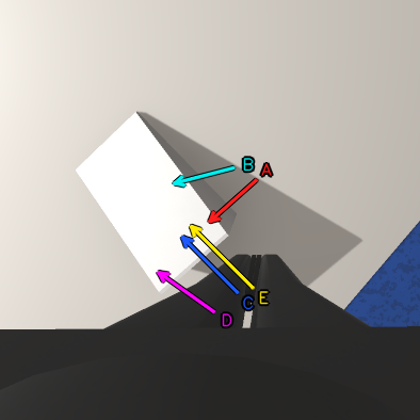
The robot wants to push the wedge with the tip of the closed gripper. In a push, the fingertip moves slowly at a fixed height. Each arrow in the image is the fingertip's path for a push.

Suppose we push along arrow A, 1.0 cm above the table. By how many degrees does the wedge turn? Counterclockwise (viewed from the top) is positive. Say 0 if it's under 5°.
-21
